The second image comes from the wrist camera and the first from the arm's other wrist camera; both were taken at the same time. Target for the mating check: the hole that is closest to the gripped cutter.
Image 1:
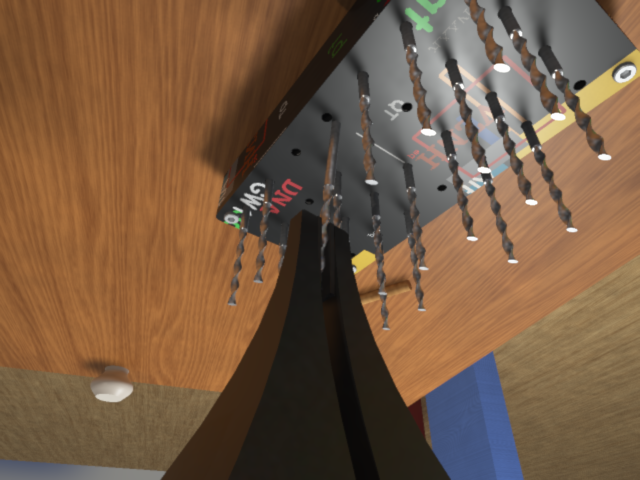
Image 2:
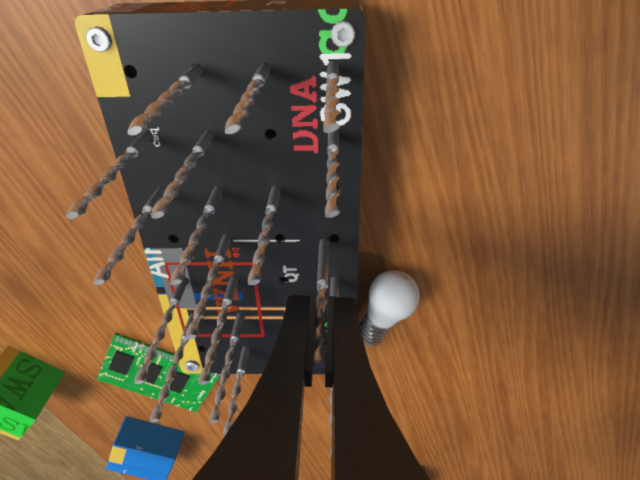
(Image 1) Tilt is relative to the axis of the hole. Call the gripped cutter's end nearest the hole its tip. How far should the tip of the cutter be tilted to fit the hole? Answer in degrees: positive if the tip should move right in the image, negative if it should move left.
-5°
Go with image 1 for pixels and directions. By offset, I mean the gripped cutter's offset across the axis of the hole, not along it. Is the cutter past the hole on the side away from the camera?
Yes
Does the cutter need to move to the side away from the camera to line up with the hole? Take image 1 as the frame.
No
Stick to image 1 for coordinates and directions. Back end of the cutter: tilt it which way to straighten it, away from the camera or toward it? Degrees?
Toward the camera, 6°
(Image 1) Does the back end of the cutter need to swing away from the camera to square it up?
No
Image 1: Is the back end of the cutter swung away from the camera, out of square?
Yes
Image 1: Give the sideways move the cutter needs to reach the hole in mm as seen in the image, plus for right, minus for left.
-3.1 mm
